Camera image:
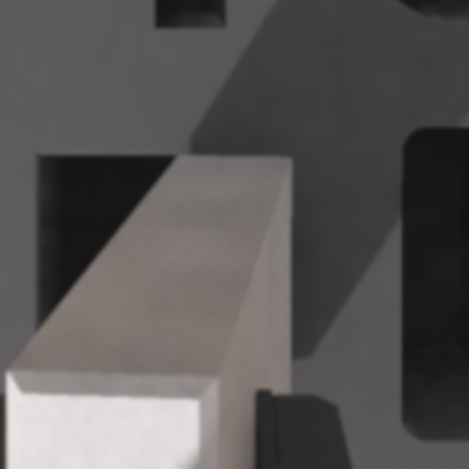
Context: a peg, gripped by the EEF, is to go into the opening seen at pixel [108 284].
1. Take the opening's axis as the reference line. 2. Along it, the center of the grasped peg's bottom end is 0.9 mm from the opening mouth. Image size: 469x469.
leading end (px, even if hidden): (235, 271)
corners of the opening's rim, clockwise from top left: (39, 154), (178, 154), (178, 413), (40, 413)
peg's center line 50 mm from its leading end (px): (185, 403)
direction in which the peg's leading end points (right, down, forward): [0.12, -0.04, 0.99]
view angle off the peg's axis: 12°
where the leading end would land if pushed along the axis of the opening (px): (235, 270)
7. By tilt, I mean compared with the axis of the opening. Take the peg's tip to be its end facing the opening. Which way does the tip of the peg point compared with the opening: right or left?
Right
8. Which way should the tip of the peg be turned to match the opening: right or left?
Left
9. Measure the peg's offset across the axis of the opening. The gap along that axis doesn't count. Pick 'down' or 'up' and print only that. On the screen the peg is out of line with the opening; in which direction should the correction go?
down
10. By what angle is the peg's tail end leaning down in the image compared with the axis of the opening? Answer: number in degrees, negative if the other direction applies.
+1
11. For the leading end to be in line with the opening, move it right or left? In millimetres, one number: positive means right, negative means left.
-13.4
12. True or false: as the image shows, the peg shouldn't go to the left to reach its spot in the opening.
False
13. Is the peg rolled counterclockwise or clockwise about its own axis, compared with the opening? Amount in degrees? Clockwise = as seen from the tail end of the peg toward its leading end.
0°
